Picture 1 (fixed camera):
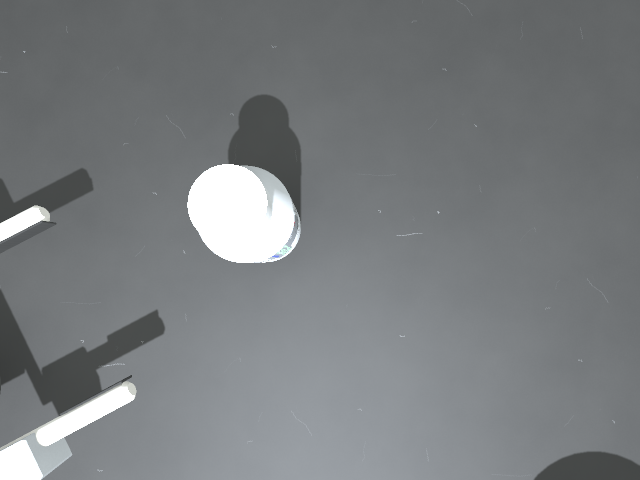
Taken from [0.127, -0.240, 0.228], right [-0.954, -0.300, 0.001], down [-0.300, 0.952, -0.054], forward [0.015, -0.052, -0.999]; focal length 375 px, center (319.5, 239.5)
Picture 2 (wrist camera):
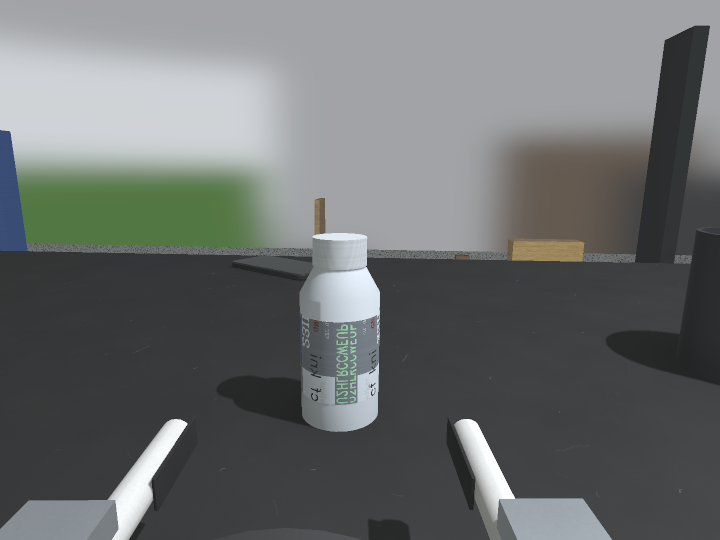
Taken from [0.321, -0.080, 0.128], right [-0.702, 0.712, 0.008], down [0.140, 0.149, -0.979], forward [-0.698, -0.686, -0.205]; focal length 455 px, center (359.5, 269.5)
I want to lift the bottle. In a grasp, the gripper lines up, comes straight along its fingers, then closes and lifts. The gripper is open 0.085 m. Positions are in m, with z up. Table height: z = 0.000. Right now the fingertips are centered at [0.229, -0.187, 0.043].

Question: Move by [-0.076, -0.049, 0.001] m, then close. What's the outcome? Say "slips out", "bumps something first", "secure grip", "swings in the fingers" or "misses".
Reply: secure grip

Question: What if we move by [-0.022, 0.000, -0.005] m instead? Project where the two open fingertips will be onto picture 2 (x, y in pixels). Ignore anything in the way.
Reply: [253, 418] and [479, 417]

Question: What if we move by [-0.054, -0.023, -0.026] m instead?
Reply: [286, 415] and [467, 415]
